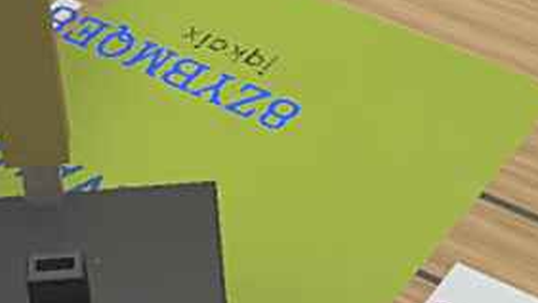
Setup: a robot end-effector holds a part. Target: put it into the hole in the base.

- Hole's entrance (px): (54, 264)
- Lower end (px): (46, 201)
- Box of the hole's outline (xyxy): [34, 256, 74, 272]
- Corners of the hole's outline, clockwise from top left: (35, 259), (74, 256), (74, 269), (34, 272)
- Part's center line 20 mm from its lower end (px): (27, 93)
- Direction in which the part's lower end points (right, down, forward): [0.04, 0.74, 0.68]
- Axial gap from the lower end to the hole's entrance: 10.5 mm
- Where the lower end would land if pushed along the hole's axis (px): (54, 252)
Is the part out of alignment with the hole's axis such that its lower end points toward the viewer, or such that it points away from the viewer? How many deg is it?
0.6° toward
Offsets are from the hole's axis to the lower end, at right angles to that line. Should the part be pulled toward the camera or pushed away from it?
pulled
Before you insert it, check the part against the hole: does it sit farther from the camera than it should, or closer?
Farther
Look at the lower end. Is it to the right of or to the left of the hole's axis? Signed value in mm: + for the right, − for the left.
+0.3
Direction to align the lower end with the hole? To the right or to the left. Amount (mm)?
0.3 mm left
